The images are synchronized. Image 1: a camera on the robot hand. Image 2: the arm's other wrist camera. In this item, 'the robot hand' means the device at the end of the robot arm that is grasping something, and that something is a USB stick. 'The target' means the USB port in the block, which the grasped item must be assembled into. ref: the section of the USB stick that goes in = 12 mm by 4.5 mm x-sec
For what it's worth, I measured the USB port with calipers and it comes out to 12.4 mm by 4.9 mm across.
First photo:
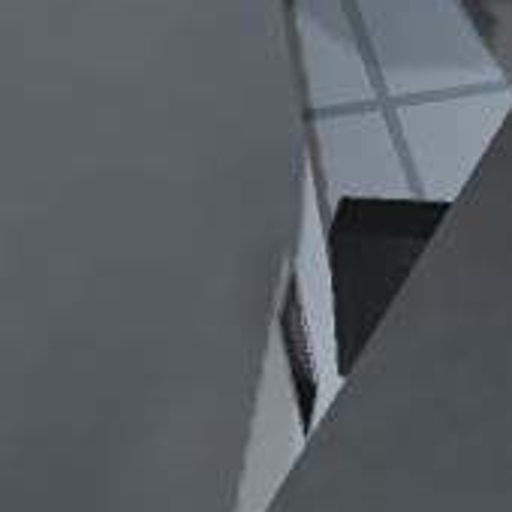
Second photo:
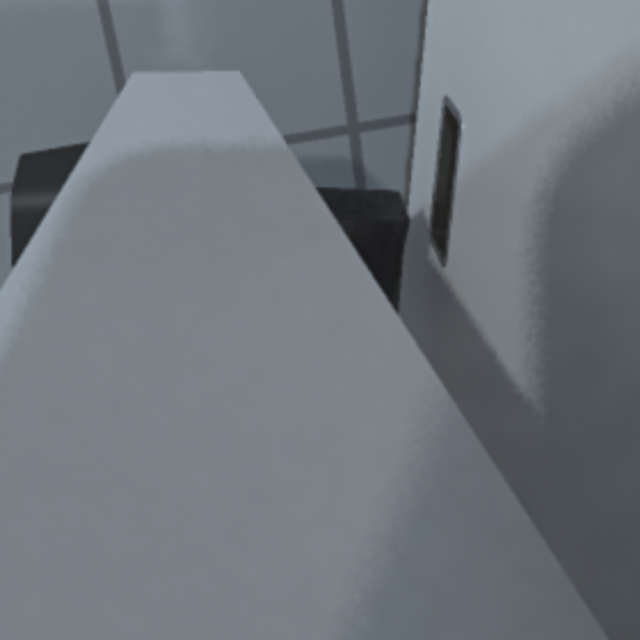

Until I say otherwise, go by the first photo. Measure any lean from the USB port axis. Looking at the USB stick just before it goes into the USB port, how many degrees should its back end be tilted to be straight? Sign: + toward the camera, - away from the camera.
+2°
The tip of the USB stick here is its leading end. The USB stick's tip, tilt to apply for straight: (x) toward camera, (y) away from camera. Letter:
y
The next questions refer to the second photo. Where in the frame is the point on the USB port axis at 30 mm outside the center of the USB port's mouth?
(91, 181)
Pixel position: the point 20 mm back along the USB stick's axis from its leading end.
(165, 250)
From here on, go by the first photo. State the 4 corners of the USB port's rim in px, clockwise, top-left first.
(291, 268), (316, 387), (305, 440), (278, 321)
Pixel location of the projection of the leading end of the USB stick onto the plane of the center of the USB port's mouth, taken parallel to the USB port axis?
(281, 288)
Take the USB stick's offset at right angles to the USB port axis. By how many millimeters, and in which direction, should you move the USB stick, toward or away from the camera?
5.7 mm away from the camera
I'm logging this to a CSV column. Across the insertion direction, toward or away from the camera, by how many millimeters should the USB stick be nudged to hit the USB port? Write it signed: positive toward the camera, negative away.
-5.7
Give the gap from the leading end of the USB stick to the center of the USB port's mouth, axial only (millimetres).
3.8
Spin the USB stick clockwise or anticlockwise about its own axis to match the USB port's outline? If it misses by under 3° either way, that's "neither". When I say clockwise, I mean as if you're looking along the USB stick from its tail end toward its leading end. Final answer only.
anticlockwise
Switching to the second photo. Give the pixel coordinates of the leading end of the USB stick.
(394, 260)
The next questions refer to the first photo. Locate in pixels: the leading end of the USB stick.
(338, 288)
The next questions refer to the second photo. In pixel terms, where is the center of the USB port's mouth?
(444, 181)
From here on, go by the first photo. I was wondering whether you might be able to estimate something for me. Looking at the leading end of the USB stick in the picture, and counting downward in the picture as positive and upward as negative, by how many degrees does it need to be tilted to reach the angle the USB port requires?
+3°
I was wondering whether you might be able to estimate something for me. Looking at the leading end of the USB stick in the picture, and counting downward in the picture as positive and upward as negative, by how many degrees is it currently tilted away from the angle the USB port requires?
-3°
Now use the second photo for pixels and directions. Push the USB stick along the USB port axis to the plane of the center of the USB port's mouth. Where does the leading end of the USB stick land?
(437, 260)
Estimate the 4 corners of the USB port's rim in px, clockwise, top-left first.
(445, 102), (460, 123), (444, 260), (431, 233)
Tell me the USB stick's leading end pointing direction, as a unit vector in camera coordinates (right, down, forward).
[1.00, 0.04, 0.00]
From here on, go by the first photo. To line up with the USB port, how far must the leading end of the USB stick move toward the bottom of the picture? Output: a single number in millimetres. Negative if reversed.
+4.6
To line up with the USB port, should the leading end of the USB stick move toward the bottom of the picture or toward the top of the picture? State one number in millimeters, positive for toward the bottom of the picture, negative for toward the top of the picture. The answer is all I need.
+4.6
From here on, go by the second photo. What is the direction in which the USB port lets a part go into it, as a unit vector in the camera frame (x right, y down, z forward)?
[1.00, 0.00, -0.03]
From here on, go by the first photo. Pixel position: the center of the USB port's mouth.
(299, 356)
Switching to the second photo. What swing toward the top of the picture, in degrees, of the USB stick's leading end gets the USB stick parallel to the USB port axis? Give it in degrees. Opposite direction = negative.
+2
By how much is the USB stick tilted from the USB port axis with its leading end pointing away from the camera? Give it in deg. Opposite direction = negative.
+2
